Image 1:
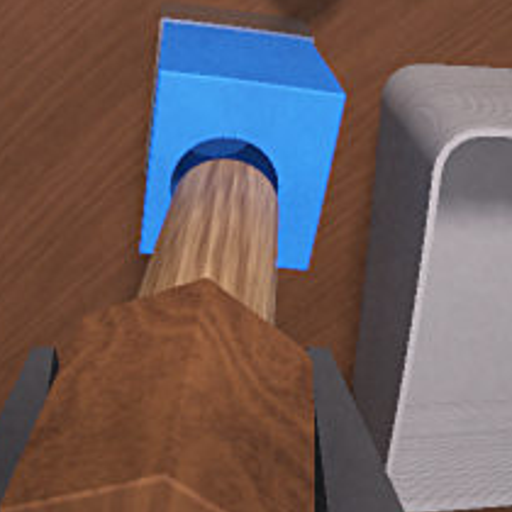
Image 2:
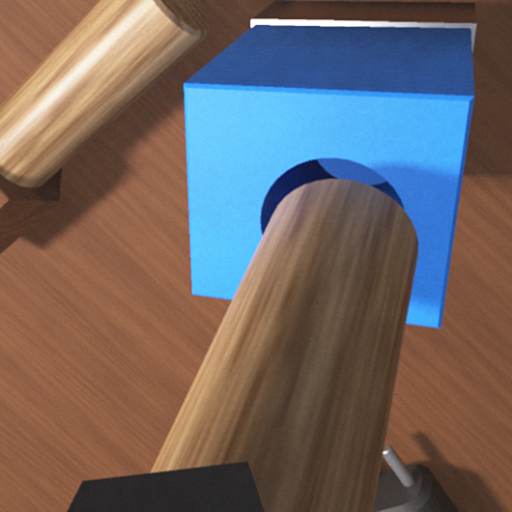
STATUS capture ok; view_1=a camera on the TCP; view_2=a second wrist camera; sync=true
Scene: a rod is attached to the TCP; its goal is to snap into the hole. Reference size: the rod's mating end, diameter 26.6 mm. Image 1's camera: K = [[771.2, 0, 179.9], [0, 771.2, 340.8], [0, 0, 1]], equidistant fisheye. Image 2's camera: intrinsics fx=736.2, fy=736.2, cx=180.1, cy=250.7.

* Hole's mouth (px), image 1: [224, 187]
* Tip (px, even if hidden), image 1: [225, 207]
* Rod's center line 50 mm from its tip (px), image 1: [205, 309]
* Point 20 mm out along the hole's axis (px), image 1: [228, 223]
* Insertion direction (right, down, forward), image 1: [0.00, -0.58, 0.81]
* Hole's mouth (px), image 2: [331, 226]
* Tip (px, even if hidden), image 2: [342, 240]
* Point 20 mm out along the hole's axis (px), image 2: [313, 277]
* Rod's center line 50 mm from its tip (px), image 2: [273, 452]
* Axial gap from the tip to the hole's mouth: 5.9 mm
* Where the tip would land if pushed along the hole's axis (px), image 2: [346, 226]
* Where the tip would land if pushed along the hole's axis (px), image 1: [224, 197]
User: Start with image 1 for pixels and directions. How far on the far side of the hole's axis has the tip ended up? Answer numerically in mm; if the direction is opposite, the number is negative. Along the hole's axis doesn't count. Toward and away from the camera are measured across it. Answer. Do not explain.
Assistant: 2.8
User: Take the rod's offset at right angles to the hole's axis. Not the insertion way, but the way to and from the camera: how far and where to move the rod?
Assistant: 2.8 mm closer to the camera
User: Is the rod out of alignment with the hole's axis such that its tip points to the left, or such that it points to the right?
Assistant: Right
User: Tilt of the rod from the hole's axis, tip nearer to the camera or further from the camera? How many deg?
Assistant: Further, 4 degrees
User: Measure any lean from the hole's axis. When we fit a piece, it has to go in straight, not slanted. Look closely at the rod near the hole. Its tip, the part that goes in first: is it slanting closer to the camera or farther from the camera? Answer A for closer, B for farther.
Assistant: B
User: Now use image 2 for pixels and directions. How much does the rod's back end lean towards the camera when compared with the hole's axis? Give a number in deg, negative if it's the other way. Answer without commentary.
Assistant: -8
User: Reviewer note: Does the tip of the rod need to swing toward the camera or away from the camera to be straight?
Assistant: The tip needs to swing 8° away from the camera.
